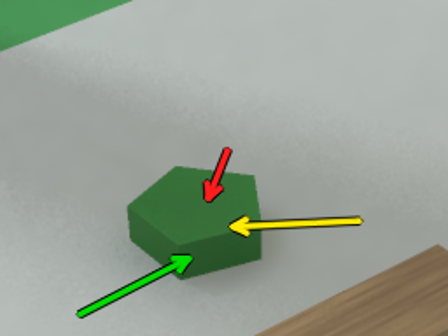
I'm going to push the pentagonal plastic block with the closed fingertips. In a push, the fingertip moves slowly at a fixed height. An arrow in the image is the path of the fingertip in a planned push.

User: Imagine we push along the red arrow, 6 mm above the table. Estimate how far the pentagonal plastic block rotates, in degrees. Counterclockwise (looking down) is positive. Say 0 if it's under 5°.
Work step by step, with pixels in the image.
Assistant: The push goes from (227, 150) to (208, 198).
In the image, it goes mostly down.
The center of mass is at (200, 219).
The push's line passes through the center of mass.
Pushing down, through the center of mass, slides it with almost no turn.
Answer: 0
